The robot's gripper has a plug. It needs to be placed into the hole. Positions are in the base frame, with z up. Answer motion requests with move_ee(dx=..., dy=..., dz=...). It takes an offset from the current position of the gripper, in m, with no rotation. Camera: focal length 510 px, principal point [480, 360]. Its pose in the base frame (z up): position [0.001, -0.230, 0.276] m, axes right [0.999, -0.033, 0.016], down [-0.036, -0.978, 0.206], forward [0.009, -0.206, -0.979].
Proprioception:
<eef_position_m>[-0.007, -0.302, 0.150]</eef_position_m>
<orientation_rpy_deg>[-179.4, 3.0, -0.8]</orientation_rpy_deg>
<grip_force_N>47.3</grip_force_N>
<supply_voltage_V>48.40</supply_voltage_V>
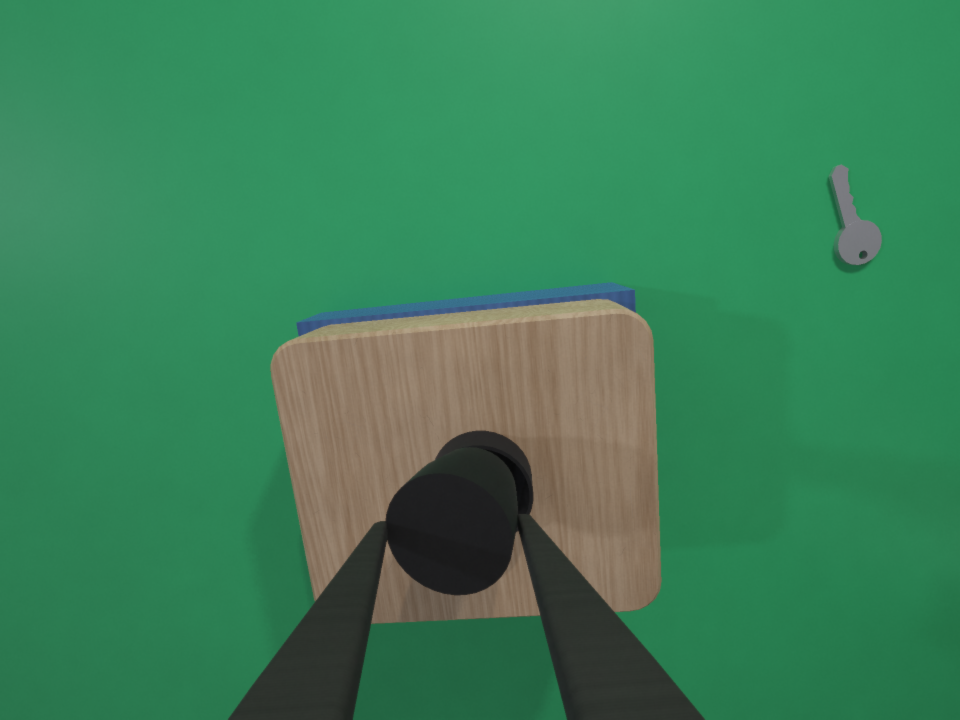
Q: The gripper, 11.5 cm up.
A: move_ee(dx=0.000, dy=0.000, dz=0.115)
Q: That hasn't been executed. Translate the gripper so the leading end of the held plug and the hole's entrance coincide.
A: move_ee(dx=0.002, dy=-0.006, dz=-0.007)
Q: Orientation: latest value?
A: [-179.4, 3.0, -0.8]
